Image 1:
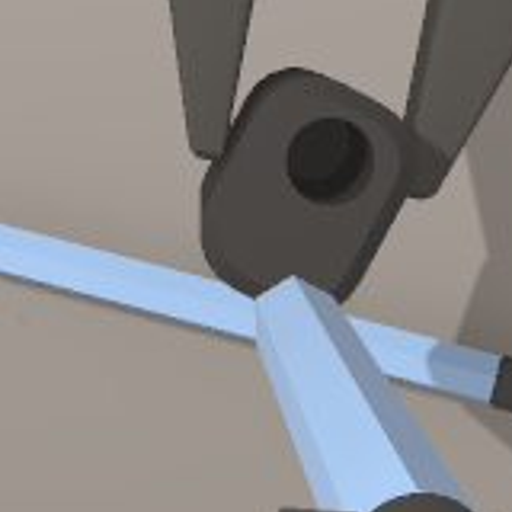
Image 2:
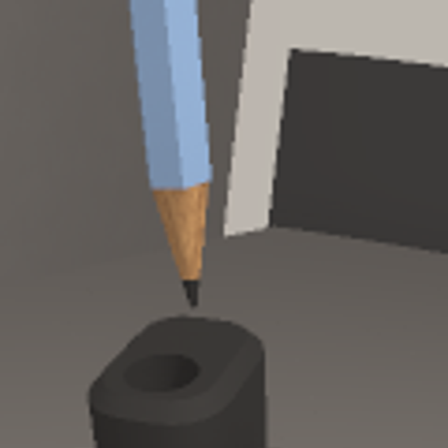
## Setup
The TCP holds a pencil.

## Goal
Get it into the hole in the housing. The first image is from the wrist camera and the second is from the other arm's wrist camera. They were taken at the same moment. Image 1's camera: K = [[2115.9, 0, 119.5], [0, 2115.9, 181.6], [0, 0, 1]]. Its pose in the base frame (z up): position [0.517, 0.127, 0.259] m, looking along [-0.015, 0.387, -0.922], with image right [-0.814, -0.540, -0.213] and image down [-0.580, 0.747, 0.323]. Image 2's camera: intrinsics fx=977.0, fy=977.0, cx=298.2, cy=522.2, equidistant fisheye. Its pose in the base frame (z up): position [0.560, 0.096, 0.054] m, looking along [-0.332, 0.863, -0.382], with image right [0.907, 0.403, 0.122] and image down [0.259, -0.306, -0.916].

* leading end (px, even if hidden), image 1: (279, 291)
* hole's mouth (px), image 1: (330, 161)
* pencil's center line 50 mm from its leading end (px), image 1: (319, 369)
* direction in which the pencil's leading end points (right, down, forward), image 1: [0.00, -0.10, 1.00]
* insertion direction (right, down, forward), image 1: [0.04, -0.08, 1.00]
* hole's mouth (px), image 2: (161, 372)
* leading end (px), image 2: (193, 307)
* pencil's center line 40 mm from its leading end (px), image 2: (165, 44)
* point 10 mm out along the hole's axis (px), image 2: (155, 307)
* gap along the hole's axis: 1.9 mm
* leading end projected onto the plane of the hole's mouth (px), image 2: (194, 318)
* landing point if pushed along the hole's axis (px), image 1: (279, 289)
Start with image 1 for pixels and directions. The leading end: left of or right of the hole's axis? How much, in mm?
left, 6.0 mm
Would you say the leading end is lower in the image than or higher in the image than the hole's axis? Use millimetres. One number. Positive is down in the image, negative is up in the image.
15.4
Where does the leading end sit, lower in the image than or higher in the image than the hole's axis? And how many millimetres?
lower, 15.4 mm
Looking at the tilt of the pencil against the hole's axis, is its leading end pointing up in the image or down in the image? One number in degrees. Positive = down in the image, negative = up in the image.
-1
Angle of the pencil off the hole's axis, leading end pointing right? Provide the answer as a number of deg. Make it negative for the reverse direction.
-2
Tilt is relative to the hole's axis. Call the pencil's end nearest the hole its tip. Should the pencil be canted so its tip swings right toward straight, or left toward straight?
Right
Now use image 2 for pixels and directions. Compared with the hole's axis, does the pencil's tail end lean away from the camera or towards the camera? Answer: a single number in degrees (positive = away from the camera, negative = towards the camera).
1
